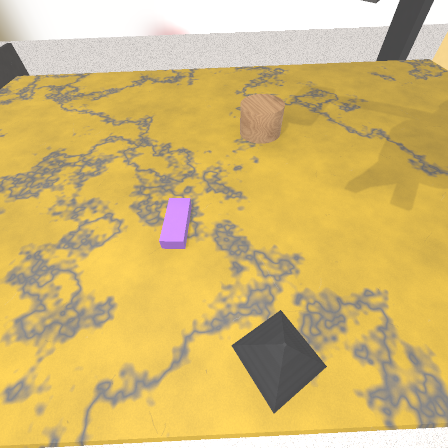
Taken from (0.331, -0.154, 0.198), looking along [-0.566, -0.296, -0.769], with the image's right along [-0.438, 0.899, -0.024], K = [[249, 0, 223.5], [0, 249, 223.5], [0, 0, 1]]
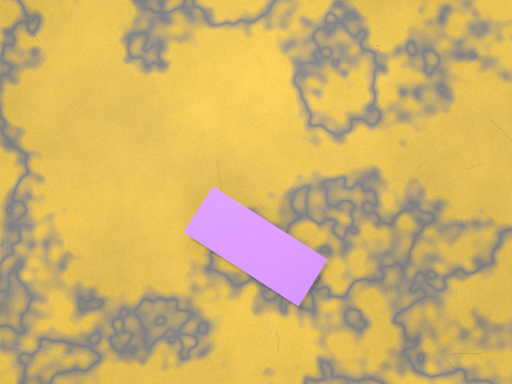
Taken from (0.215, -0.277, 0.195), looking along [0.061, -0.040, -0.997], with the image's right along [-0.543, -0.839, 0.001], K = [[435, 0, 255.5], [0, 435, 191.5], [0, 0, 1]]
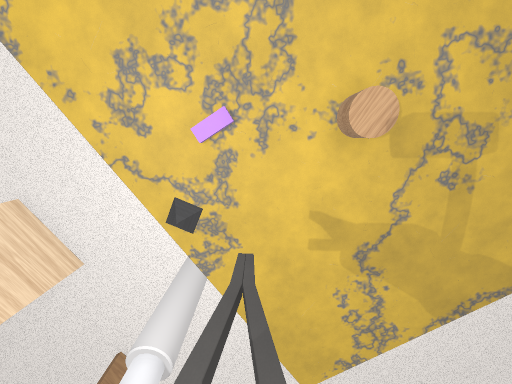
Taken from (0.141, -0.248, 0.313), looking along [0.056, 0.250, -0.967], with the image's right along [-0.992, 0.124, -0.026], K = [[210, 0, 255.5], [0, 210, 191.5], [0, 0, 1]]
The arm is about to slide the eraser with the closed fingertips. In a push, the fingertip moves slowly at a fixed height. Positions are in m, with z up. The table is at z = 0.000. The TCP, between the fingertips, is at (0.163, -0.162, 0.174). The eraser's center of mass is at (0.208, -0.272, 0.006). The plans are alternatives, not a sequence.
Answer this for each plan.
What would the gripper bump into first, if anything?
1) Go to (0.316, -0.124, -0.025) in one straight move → The pyramid
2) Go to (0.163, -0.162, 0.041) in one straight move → Nothing
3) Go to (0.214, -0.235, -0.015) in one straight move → The table
